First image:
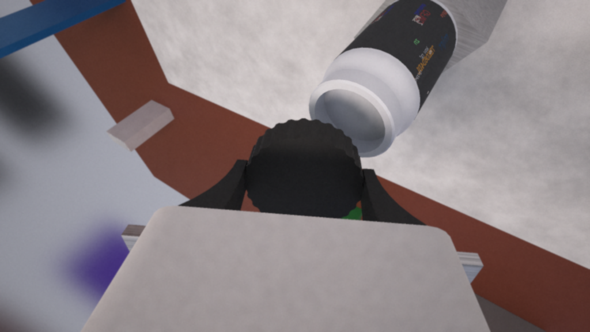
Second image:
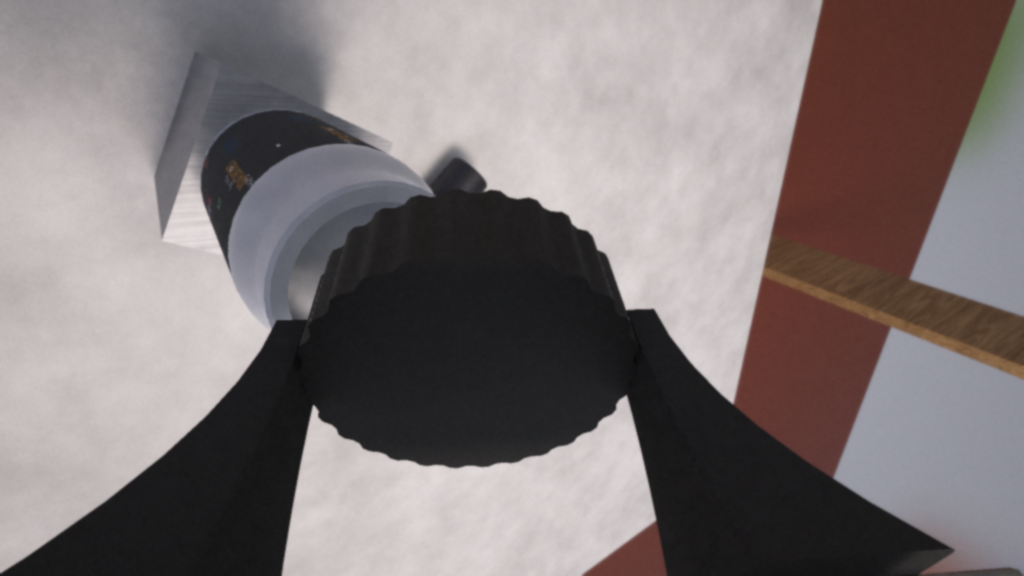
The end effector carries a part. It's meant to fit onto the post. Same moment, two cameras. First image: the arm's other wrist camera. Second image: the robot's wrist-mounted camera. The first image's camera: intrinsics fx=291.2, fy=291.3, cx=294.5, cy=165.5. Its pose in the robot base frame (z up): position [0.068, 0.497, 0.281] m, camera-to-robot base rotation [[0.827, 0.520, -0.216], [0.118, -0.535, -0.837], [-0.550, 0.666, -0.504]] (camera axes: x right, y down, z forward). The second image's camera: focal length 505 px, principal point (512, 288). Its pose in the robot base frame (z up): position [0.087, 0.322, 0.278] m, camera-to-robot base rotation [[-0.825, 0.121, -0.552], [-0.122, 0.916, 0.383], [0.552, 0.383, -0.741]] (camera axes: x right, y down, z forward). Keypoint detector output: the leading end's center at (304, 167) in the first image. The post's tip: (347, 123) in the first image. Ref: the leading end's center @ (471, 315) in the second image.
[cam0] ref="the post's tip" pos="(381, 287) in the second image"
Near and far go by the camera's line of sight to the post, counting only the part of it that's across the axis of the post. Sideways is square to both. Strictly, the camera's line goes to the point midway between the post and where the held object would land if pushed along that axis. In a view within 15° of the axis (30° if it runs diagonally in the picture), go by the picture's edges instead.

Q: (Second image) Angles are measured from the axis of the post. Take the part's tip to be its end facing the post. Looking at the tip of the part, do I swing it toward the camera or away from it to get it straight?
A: Toward
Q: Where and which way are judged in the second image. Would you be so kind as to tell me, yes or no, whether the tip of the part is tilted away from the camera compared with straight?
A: Yes
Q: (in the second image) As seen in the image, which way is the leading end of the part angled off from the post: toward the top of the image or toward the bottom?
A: top
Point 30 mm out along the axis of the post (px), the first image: (321, 157)
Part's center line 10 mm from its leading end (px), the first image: (303, 179)
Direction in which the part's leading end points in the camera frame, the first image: [0.08, -0.61, 0.79]
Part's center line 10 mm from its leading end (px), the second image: (472, 354)
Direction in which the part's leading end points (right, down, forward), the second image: [-0.08, -0.67, 0.74]
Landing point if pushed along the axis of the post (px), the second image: (402, 256)
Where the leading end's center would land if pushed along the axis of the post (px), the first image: (336, 127)
